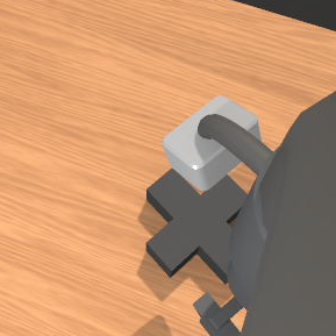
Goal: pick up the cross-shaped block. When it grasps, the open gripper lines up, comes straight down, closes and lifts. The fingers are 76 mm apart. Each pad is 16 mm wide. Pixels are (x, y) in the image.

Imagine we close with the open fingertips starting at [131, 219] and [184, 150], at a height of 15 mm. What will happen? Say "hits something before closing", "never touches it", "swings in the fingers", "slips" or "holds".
holds
